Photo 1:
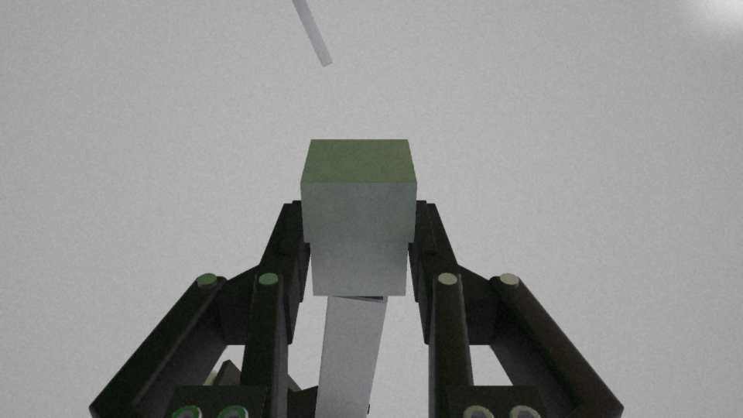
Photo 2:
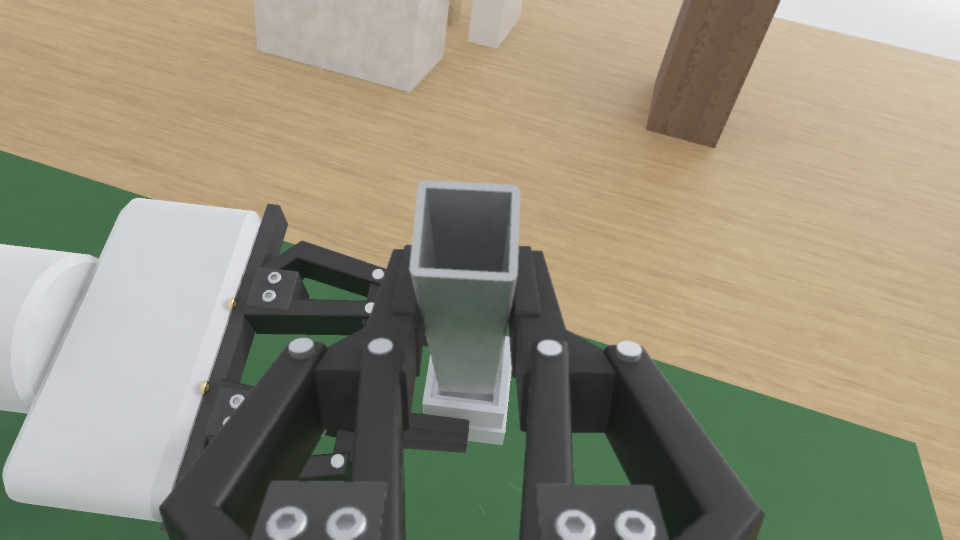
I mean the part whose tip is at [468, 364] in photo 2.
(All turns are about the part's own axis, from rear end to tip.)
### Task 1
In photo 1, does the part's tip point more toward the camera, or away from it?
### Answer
toward
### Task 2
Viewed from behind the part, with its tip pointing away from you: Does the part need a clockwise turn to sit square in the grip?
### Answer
no
